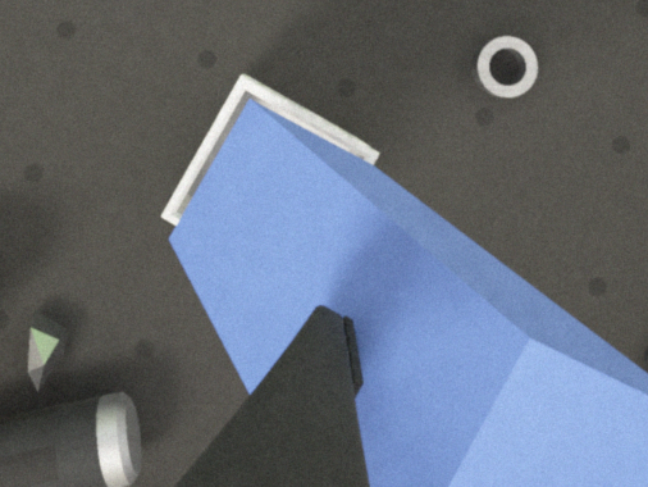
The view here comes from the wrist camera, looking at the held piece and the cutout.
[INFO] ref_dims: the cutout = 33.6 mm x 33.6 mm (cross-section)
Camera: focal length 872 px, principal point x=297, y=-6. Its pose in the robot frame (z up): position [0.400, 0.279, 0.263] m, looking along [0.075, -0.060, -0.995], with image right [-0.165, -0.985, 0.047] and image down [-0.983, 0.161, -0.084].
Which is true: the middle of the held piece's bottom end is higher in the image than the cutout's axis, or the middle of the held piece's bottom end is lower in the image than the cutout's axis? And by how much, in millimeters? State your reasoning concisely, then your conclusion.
Tip at x=273, y=200, cutout at x=271, y=184
Gap along the axis ≈ 23.8 mm
Pushed straight in, it lands at x=271, y=185
Its miss has a component of 0.3 px toward the bottom of the picture
Scale that way ≈ 4.21 px/mm
Offset = 0.3 / 4.21 = 0.1 mm
=> lower, 0.1 mm

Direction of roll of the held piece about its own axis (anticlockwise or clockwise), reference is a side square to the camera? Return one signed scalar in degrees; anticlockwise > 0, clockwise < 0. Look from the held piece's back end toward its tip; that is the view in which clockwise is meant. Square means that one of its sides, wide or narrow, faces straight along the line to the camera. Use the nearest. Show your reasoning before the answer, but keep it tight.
Across its tip, its midline runs from x=234, y=268 to x=312, y=132
Square to the camera, that would run from x=215, y=254 to x=330, y=146
So it's rolled about 19° anticlockwise
=> 19

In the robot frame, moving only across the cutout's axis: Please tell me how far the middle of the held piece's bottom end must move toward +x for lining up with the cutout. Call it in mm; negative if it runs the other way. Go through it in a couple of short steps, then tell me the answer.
Move to the right ≈ -0.1 mm, along [-0.17, -0.99, 0.00]
Move toward the bottom of the picture ≈ -0.1 mm, along [-0.99, 0.17, 0.00]
x: -0.1 × -0.17 + -0.1 × -0.99 = 0.1 mm
=> 0.1

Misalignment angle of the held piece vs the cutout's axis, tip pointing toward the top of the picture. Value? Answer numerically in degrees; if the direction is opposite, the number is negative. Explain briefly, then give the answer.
Tip at x=273, y=200
50 mm back along its center line: x=373, y=312
If it were straight, that would be at x=280, y=248
The difference has a component of 71.0 px toward the bottom of the picture
At about 6.44 px/mm, that's 71.0 / 6.44 = 11.0 mm
Its back end leans asin(11.0 / 50) = 13° that way, so its tip points toward the top of the picture
=> 13

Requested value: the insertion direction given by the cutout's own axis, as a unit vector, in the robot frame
[0.00, 0.00, -1.00]

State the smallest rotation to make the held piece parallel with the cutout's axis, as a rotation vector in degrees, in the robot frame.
[-15, 16, 0]

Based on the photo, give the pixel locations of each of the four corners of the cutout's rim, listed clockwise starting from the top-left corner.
x=245, y=89, x=365, y=157, x=297, y=281, x=175, y=212

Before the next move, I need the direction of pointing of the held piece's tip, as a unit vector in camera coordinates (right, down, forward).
[-0.35, -0.14, 0.93]

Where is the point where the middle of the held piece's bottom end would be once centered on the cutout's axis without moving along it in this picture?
x=273, y=199

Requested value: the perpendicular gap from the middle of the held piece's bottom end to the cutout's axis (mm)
0.2 mm
